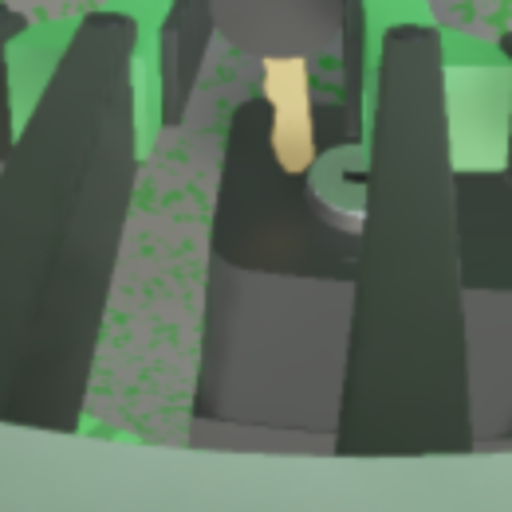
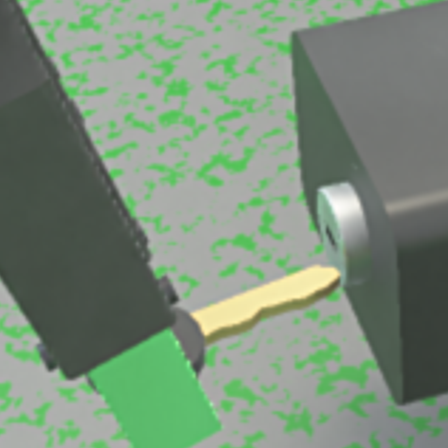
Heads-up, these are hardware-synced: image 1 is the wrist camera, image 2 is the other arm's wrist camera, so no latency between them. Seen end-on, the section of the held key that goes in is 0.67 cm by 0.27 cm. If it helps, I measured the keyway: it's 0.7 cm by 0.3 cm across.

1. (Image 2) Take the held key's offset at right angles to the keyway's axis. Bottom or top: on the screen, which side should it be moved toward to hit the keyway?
top
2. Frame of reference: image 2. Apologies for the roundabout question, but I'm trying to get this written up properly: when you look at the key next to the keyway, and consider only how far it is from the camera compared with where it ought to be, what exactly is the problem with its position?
It's too close to the camera
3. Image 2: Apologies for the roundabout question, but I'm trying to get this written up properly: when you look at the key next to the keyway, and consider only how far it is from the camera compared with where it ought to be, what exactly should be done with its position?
Move it farther from the camera
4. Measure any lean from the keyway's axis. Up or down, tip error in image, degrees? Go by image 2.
Up 7°
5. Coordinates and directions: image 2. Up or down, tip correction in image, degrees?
Down 7°
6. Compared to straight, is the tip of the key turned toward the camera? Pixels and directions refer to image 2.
No
